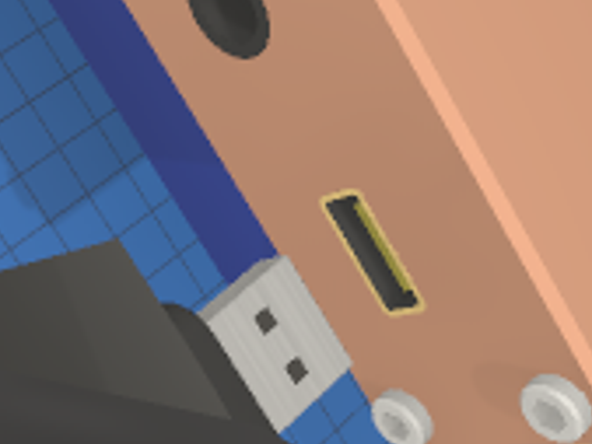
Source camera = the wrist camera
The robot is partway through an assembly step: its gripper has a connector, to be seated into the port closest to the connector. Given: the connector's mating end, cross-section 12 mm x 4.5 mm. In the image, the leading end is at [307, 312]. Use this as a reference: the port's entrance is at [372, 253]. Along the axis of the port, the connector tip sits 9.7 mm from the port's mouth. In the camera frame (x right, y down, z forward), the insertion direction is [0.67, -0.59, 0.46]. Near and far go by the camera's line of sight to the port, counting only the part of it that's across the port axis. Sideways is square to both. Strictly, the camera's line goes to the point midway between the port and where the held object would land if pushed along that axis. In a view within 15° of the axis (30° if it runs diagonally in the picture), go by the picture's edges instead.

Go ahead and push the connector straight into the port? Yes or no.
Yes. It's lined up and straight, so push it straight in.
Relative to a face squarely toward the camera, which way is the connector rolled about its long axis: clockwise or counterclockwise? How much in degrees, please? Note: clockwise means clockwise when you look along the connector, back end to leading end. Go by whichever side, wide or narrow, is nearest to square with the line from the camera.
clockwise, 18°
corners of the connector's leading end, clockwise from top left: [258, 260], [287, 252], [355, 364], [325, 367]
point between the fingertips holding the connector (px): [175, 420]
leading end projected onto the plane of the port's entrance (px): [372, 253]
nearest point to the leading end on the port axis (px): [306, 312]
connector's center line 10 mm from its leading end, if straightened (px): [234, 376]
